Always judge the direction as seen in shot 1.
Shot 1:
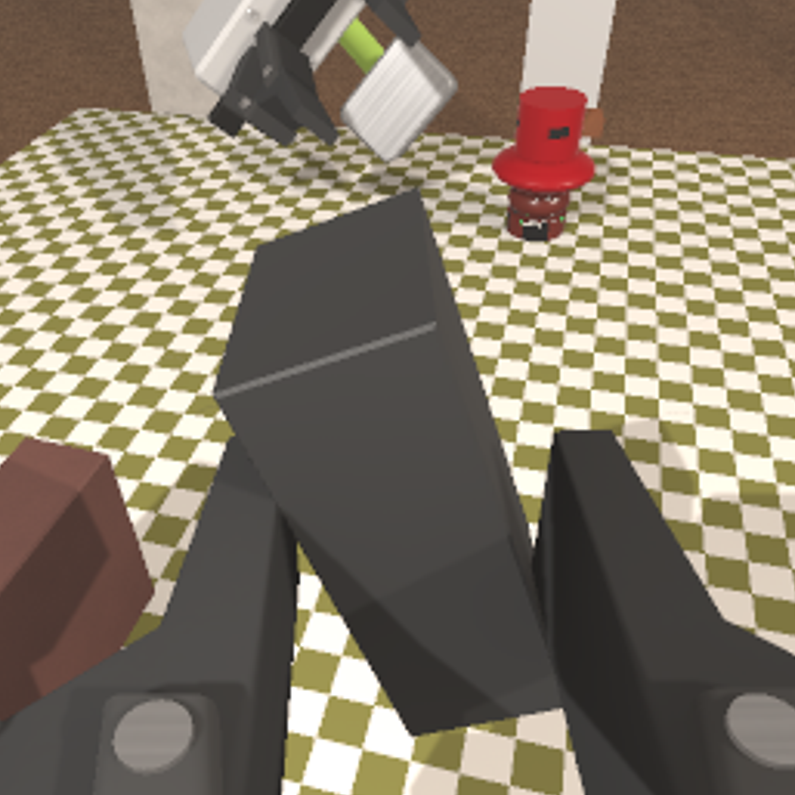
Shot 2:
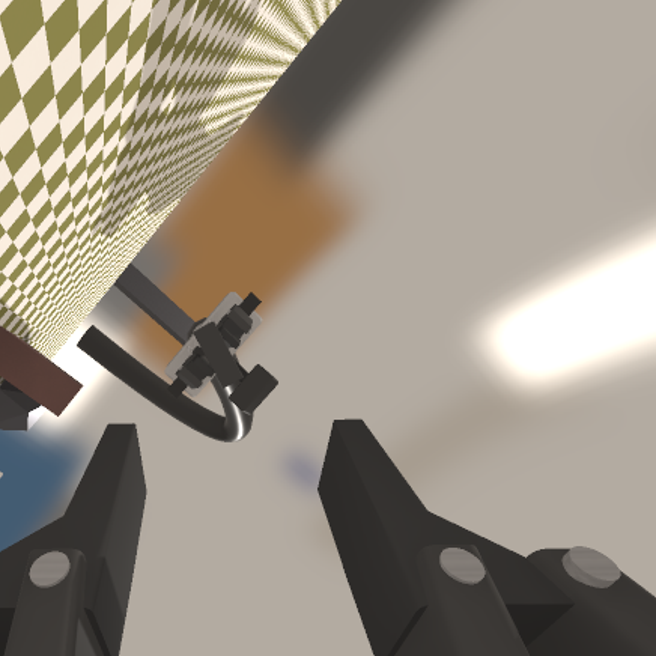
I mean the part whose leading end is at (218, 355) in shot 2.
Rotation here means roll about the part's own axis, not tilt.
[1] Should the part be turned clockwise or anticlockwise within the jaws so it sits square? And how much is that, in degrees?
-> 19 deg clockwise
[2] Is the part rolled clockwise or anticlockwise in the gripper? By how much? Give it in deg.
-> 19 deg anticlockwise
